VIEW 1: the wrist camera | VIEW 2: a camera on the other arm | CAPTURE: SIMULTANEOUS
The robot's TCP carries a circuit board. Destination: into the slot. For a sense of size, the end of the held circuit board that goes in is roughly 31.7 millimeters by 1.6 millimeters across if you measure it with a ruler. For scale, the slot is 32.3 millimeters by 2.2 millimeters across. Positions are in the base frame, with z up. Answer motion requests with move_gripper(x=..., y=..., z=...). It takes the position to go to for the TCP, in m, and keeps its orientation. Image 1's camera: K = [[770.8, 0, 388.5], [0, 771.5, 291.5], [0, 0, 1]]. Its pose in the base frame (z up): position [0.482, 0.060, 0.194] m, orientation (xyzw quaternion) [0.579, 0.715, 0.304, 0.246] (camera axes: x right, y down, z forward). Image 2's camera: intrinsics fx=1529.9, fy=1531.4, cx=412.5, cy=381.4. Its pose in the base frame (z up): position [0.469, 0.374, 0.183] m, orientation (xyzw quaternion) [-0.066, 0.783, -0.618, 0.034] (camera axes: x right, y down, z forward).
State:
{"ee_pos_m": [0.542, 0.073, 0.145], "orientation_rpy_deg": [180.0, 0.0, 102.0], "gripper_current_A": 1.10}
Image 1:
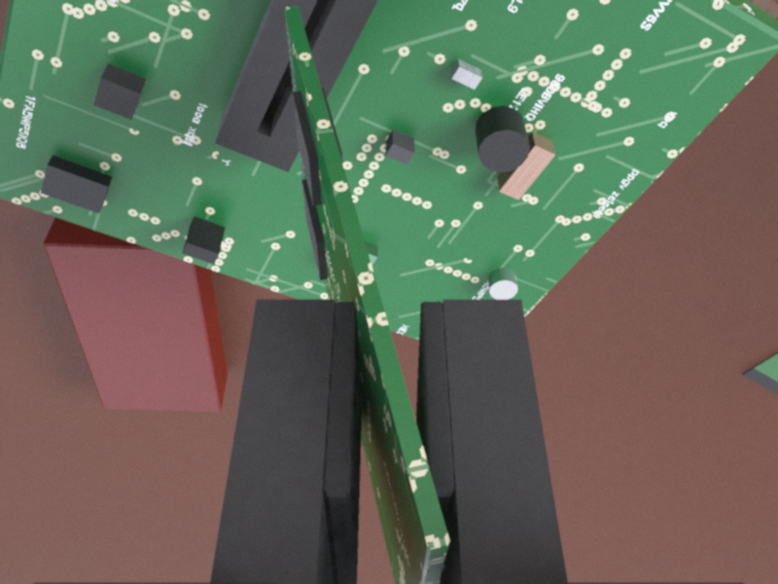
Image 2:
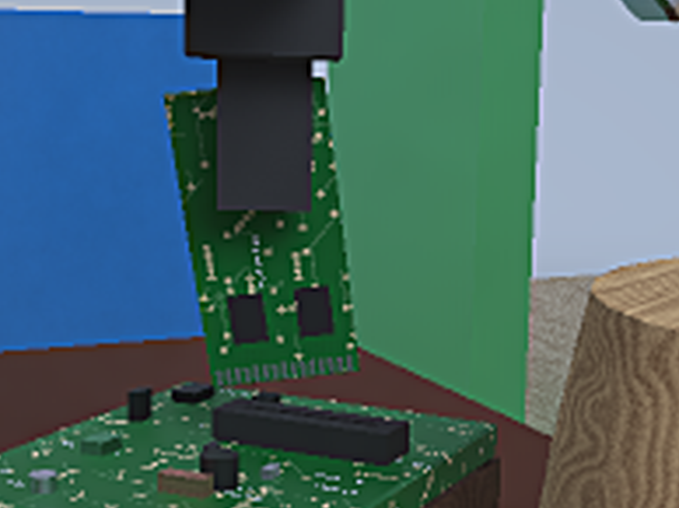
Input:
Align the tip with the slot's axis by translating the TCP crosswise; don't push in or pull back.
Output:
move_gripper(x=0.537, y=0.072, z=0.145)
